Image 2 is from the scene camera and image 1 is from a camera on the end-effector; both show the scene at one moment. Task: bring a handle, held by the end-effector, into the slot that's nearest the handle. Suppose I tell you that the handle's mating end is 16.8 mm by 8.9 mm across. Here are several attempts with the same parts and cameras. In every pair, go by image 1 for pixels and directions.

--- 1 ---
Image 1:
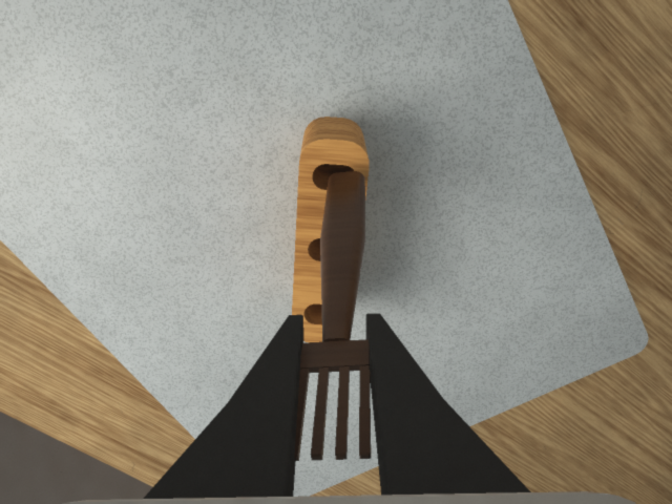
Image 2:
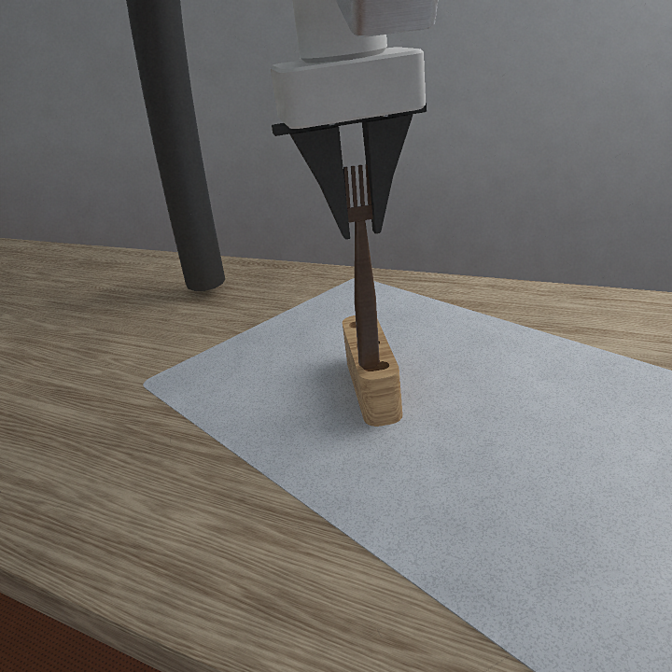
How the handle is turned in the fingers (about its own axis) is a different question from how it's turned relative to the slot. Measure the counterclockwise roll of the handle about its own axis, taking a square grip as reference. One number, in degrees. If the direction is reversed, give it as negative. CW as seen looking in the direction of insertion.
5.4
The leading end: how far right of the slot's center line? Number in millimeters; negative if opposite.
6
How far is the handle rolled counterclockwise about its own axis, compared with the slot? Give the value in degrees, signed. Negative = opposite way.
10.4
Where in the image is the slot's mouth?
(334, 177)
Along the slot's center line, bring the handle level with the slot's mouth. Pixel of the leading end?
(346, 177)

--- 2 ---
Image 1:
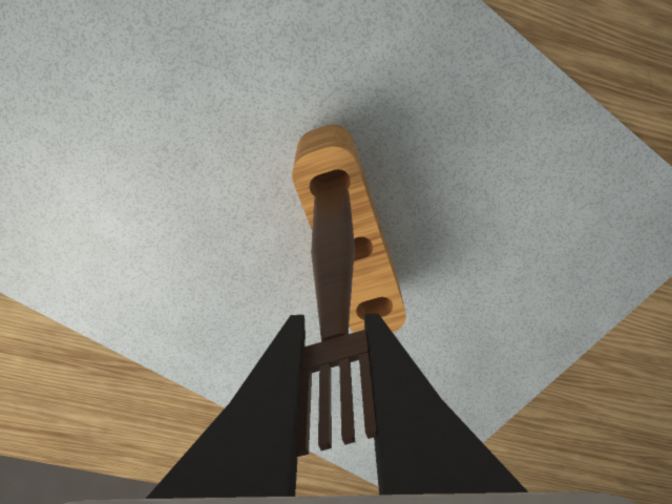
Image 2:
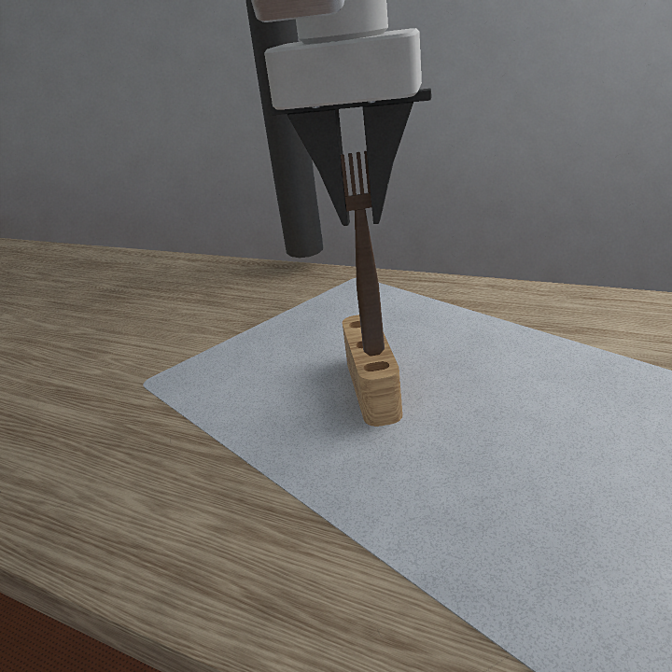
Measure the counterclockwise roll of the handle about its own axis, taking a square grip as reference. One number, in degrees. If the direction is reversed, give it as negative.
17.9
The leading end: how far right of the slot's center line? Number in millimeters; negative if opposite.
1
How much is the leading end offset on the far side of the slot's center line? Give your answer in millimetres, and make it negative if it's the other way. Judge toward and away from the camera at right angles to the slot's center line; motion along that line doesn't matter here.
1
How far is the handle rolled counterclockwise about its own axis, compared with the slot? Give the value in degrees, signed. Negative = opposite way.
0.0
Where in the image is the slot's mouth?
(329, 184)
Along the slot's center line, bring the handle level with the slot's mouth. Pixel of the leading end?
(331, 187)

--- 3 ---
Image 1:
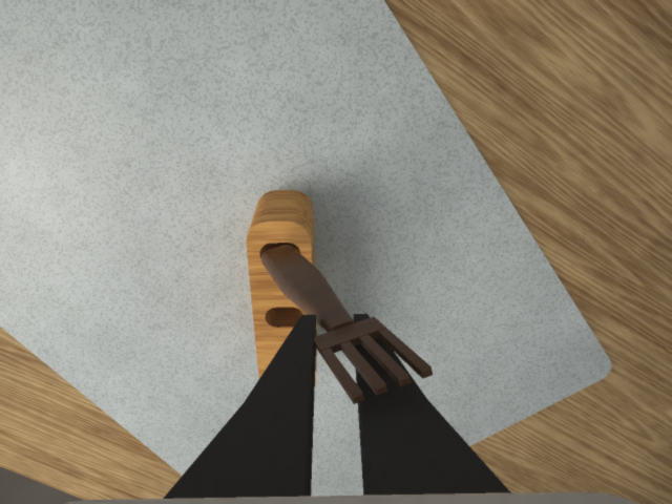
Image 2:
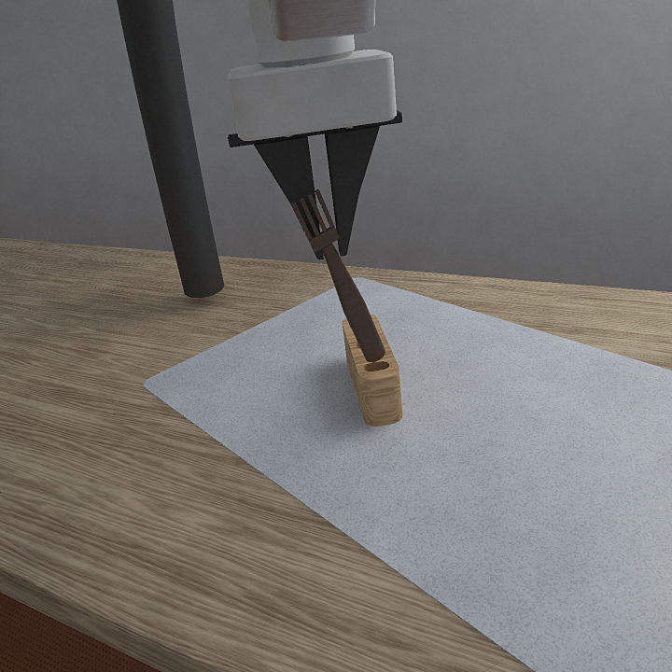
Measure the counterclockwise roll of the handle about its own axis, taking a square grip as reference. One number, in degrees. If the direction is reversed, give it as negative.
13.4
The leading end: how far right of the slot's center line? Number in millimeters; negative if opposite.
-1
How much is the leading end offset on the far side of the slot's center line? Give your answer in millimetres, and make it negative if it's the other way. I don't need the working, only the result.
-5
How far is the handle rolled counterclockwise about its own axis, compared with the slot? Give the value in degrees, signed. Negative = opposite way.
11.3
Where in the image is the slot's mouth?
(280, 254)
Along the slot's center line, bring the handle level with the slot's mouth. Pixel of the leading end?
(278, 245)

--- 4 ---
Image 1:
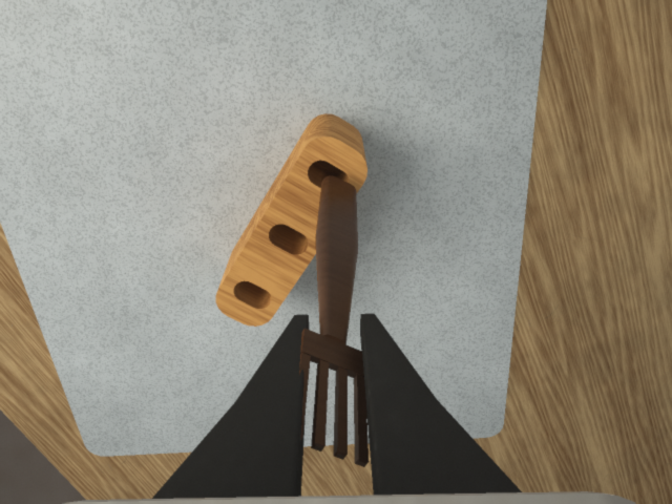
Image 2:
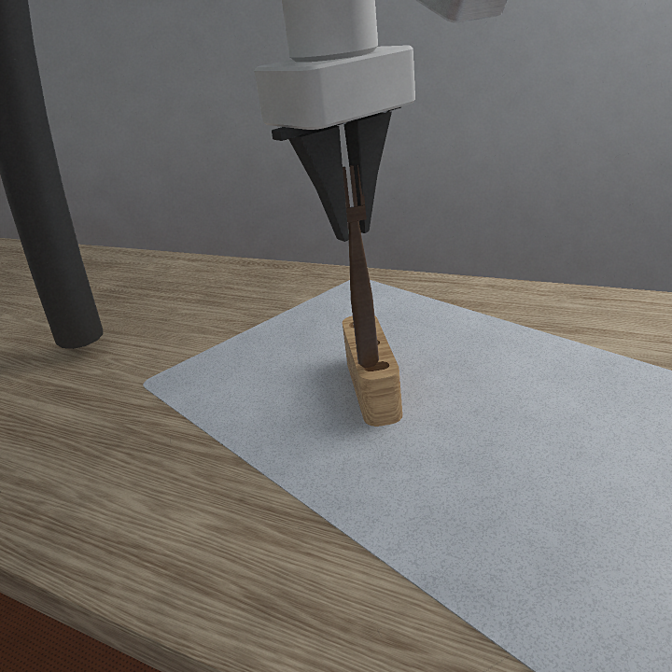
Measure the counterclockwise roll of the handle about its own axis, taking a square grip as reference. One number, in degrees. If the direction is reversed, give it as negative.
-26.9
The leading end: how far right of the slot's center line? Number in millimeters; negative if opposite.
5
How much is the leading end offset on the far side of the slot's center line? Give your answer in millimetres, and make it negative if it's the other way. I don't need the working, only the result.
3
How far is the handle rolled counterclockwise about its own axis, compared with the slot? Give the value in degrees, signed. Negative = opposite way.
5.5
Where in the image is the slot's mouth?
(328, 177)
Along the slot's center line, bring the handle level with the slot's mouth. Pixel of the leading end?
(339, 183)

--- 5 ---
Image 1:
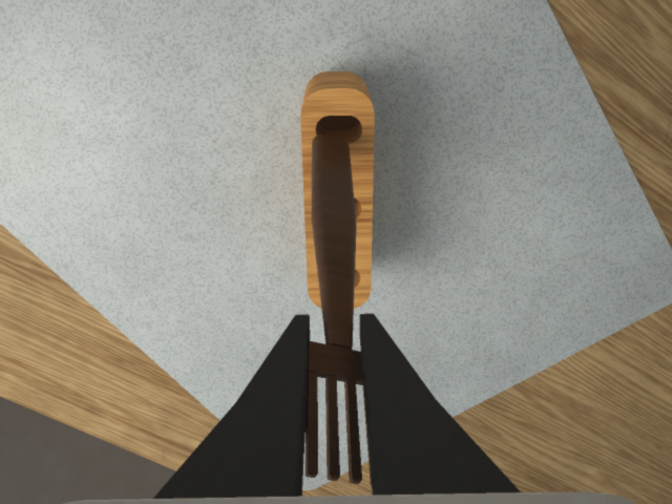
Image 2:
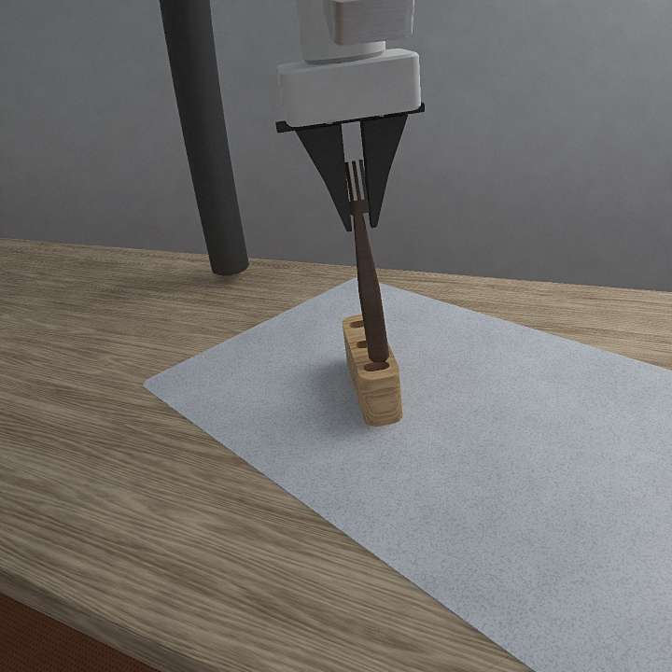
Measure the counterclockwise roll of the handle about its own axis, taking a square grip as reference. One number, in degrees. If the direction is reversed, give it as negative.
-20.3
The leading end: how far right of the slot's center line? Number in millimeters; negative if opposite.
-4
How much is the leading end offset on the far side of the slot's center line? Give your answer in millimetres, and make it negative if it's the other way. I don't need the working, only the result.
5
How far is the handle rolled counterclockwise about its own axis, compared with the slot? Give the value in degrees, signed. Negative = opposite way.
-20.2
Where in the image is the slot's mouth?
(338, 129)
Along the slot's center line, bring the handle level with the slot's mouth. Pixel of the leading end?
(330, 140)

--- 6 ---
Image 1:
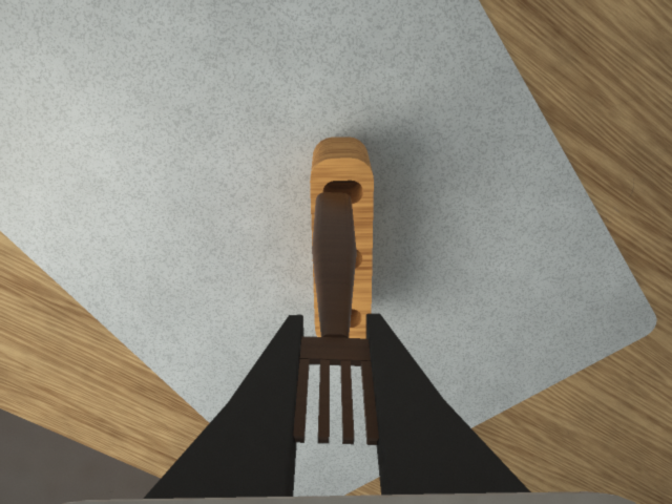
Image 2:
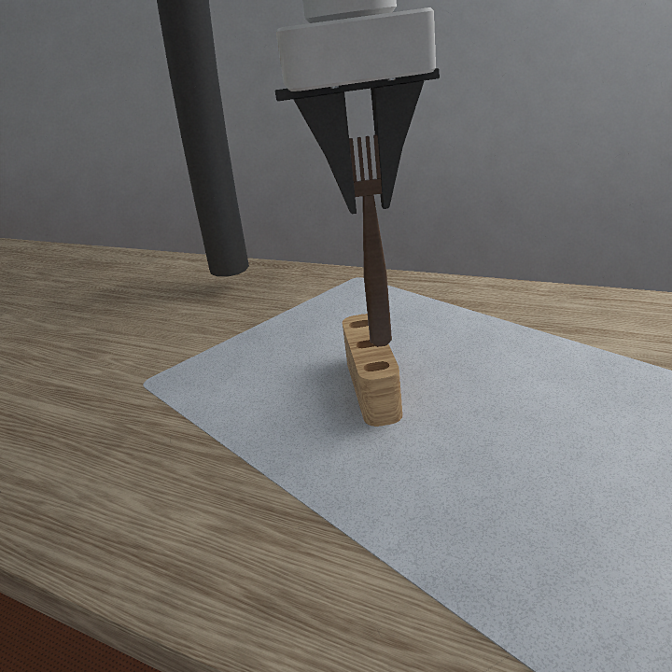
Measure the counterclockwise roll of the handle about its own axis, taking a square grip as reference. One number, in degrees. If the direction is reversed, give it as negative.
-3.4
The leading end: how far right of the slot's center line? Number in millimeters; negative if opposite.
-5
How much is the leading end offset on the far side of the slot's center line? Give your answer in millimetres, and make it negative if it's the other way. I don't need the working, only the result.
-4
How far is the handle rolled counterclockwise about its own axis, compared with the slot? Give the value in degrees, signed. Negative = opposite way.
-3.4
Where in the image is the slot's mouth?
(343, 192)
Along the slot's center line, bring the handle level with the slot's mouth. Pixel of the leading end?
(333, 184)
